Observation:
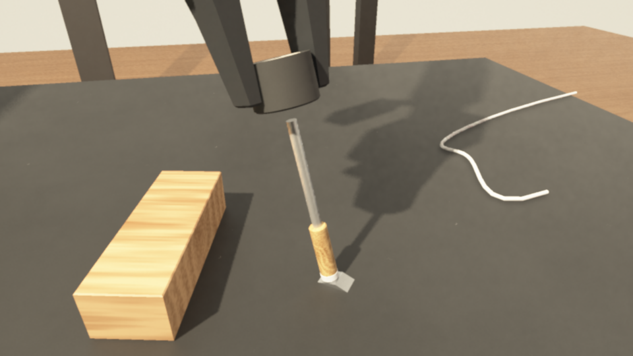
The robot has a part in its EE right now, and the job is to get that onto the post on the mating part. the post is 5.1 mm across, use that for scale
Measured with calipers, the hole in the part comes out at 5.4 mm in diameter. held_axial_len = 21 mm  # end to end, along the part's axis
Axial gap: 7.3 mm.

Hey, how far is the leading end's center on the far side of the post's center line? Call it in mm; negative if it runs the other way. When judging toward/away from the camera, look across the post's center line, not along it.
0
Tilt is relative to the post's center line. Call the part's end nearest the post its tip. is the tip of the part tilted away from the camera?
no
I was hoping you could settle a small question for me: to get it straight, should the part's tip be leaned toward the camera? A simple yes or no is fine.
No
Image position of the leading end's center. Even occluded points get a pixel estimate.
x=287, y=105
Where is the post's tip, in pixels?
x=291, y=120
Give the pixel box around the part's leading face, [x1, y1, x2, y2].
[254, 96, 320, 114]
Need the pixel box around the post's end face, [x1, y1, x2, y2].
[285, 118, 296, 122]
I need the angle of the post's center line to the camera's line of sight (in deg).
75
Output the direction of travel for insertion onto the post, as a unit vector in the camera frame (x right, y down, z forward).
[0.21, 0.89, 0.40]
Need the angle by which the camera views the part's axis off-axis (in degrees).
82
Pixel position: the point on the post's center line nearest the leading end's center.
x=287, y=105
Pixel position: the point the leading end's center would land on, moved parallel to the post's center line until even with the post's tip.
x=291, y=120
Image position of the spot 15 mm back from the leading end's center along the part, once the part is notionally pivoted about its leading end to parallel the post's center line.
x=279, y=72
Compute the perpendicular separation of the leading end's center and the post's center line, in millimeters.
0
